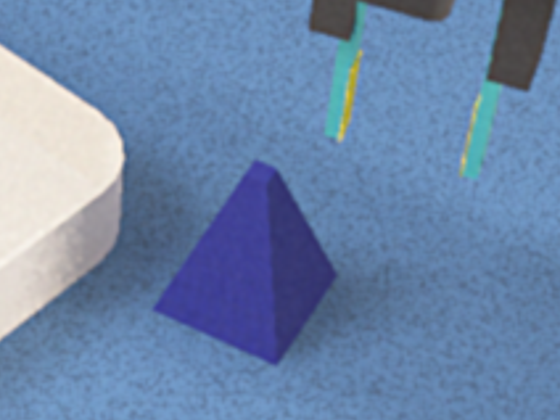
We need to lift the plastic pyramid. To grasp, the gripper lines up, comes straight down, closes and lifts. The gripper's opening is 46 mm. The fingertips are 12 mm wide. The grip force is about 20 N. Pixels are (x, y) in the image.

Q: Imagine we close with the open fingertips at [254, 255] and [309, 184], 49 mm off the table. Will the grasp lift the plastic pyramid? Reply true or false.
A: true
